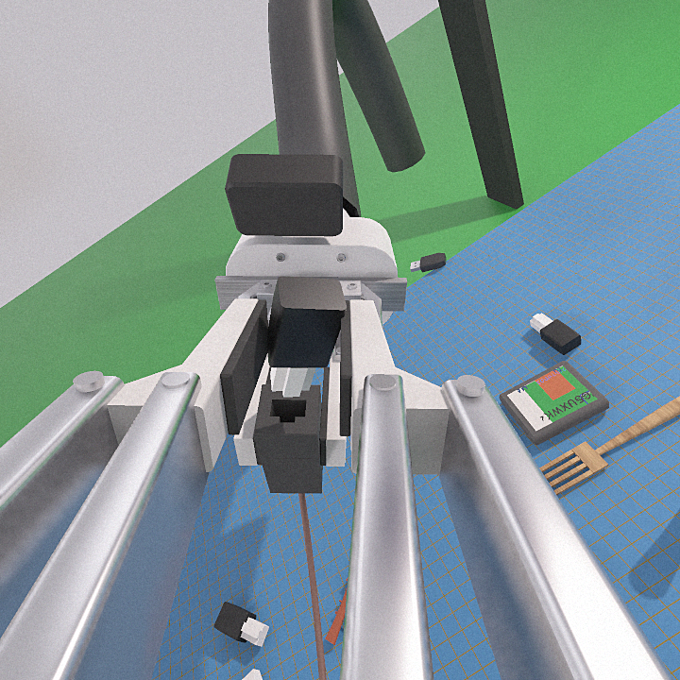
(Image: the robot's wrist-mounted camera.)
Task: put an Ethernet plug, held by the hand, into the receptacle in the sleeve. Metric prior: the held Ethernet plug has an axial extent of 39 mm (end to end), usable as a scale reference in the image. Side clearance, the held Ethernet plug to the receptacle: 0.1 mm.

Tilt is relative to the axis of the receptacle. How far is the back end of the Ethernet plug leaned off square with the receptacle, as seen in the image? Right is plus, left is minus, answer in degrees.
13°

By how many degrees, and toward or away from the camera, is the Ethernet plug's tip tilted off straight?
4 degrees, away from the camera.

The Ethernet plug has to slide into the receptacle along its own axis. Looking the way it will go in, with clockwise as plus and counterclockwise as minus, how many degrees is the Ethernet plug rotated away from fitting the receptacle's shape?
-11°

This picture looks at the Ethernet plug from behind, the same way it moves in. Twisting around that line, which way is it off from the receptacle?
Counterclockwise.

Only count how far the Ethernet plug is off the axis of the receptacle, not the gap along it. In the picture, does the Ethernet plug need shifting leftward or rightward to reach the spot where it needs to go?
It needs shifting leftward.

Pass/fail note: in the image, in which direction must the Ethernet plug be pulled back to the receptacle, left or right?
Left
